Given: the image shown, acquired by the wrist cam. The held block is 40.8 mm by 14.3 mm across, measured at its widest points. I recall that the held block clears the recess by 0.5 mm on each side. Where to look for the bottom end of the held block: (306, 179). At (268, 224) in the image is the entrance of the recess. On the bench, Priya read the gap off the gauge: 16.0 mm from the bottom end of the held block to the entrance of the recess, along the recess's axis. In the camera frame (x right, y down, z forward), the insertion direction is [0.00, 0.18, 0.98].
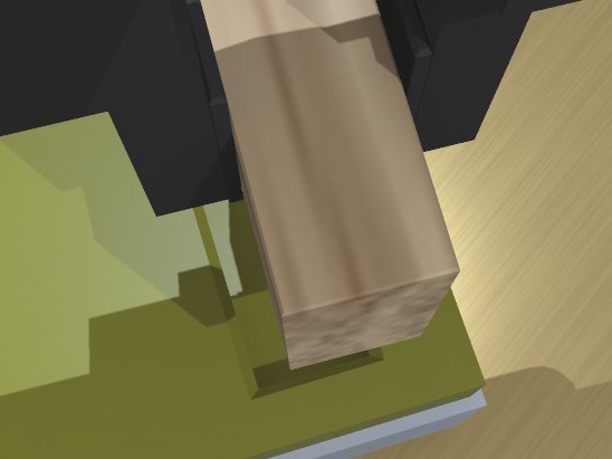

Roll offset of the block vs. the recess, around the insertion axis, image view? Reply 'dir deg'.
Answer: cw 2

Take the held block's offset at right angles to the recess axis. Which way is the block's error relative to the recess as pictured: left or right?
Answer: Right

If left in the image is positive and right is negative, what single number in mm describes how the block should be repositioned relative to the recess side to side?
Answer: +4.9 mm

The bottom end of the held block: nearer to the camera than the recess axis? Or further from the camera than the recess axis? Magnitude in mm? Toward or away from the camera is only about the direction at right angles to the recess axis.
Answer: 2.4 mm nearer

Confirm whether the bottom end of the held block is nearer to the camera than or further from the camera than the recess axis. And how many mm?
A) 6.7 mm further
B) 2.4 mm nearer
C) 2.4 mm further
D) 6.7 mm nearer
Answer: B

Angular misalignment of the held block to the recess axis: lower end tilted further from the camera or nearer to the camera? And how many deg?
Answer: 1 deg further
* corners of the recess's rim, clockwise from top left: (172, 104), (277, 75), (370, 352), (257, 386)
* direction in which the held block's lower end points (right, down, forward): [0.02, 0.16, 0.99]
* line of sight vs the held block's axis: 27 deg
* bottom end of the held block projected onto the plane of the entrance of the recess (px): (305, 239)
